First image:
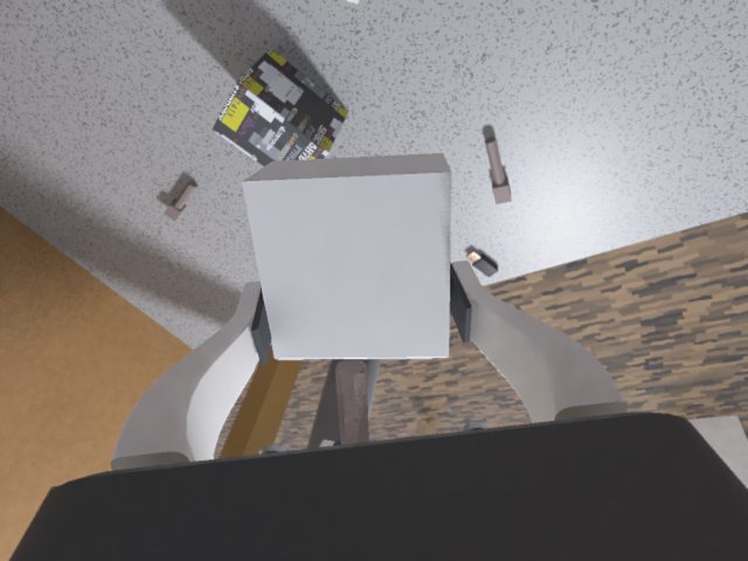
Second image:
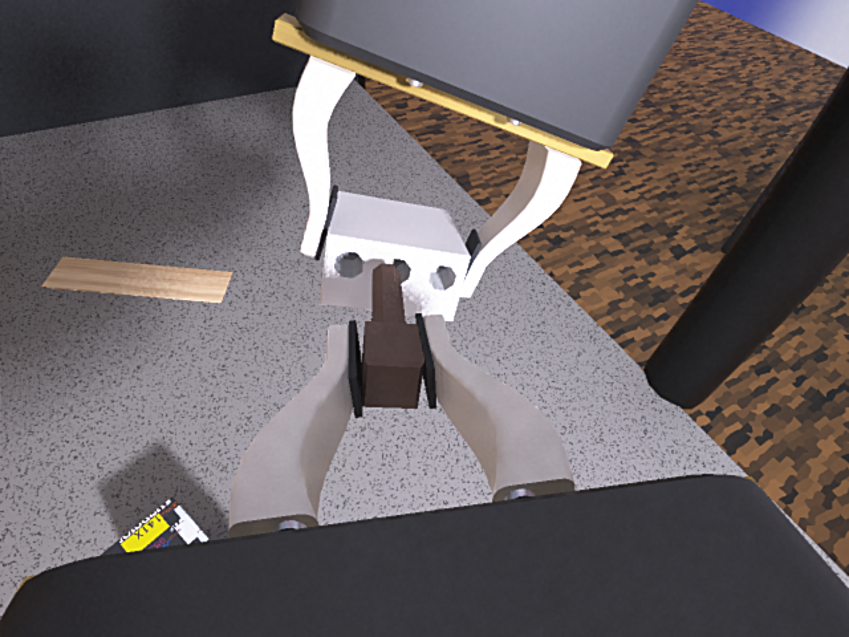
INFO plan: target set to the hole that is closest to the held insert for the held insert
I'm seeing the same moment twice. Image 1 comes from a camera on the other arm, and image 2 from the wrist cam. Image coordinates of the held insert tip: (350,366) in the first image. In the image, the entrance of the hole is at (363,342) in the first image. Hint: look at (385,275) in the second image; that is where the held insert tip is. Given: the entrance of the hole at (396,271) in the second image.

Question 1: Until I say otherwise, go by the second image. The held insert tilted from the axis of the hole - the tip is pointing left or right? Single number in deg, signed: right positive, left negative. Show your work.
Tip at (385,275)
50 mm back along its center line: (390,353)
If it were straight, that would be at (395,353)
The difference has a component of 5.5 px left
At about 3.64 px/mm, that's 5.5 / 3.64 = 1.5 mm
Its tail end leans asin(1.5 / 50) = 2° that way, so its tip points right
Final answer: 2
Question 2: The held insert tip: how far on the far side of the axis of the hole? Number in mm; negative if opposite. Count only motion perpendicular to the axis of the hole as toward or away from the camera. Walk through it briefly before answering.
The second image: tip at (385,275), hole at (396,271)
The first image: tip at (350,366), hole at (363,342)
Let g be the gap along the axis, d the offset away from the second image's camera, and s the offset to the right in the second image
s ≈ -4.2 mm
In the second image it looks 0.7 mm out along the axis: 0.43 g + 0.9 d + 0.02 s = 0.7
In the first image it looks 7.6 mm out along the axis: 0.84 g - 0.49 d + 0.23 s = 7.6
Solving: g = 8.4 mm, d = -3.1 mm
Final answer: -3.1
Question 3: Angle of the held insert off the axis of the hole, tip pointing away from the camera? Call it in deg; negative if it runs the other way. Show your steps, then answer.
If it were straight, the held insert would be seen about 26° from end-on
It's seen about 25° from end-on
Its tail end leans 26 - 25 = 1° closer to the camera, so its tip points farther from the camera
Final answer: 1
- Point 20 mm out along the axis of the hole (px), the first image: (367,390)
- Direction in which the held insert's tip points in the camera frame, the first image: [-0.03, -0.90, -0.43]
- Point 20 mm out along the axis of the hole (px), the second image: (400,296)
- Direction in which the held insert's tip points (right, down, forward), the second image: [-0.09, -0.50, 0.86]
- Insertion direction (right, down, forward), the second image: [-0.12, -0.50, 0.85]
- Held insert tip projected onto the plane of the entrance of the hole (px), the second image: (384,265)
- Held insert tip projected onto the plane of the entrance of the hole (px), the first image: (348,345)
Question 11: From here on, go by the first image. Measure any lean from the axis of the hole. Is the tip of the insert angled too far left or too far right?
Too far right
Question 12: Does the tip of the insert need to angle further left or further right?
Further left
